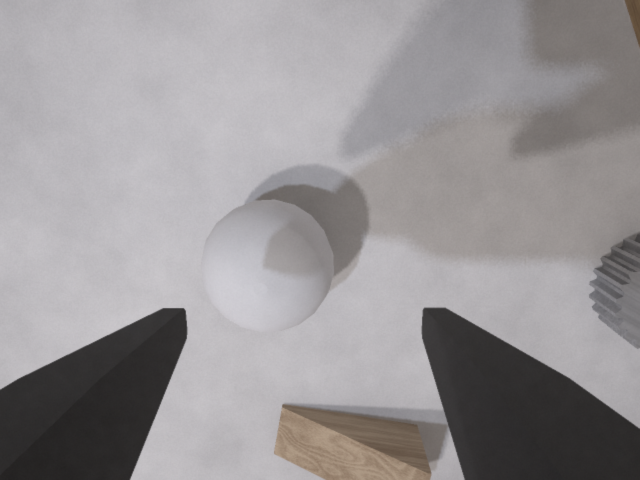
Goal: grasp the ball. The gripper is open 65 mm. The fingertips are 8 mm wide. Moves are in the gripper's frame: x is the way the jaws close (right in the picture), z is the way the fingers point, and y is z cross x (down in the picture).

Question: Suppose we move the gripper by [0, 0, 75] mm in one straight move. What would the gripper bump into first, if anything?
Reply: The ball

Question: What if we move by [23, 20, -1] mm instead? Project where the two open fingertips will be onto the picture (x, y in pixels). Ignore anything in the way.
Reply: [272, 385] and [499, 385]

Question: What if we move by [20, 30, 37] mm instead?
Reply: [274, 352] and [452, 352]

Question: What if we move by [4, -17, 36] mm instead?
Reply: [223, 229] and [416, 229]

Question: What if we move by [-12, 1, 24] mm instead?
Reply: [168, 293] and [369, 293]

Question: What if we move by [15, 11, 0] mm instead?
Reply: [241, 358] and [471, 358]

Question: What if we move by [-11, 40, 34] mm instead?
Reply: [188, 382] and [366, 381]
